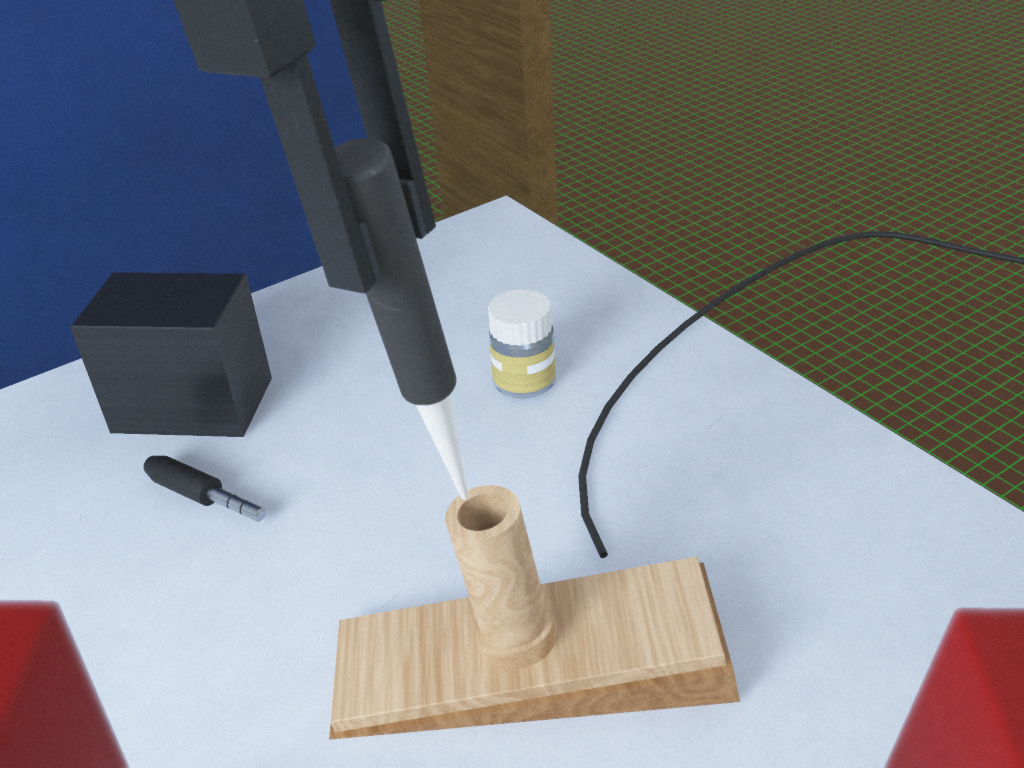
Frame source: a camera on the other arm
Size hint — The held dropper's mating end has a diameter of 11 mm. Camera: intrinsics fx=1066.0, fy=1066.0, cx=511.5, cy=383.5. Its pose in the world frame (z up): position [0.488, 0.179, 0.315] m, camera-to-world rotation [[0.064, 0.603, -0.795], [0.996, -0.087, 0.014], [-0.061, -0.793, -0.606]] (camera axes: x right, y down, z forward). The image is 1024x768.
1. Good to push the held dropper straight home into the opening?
Not yet. Swing the held dropper's rear end 10.2 deg away from the viewer, pivoting on its leading end. Move the held dropper 4.0 mm to the right. Then push it straight in.
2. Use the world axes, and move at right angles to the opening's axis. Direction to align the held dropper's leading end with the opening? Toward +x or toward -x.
-x
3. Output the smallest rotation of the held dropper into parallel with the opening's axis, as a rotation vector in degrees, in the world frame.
[1, -10, -1]
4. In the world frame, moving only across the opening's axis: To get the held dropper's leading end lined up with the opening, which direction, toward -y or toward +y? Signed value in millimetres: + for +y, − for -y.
+3.7
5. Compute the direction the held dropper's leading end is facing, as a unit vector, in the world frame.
[-0.18, 0.11, -0.98]
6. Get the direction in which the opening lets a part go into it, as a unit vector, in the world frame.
[0.00, 0.13, -0.99]
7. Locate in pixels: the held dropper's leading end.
(464, 496)
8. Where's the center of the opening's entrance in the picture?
(482, 512)
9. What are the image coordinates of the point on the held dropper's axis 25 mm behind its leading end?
(448, 447)
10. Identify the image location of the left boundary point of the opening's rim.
(457, 519)
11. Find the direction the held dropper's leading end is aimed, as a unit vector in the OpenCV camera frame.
[0.15, 0.66, 0.74]
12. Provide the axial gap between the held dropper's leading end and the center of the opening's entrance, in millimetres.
9.6
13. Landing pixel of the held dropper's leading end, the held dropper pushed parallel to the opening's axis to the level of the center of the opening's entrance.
(471, 518)
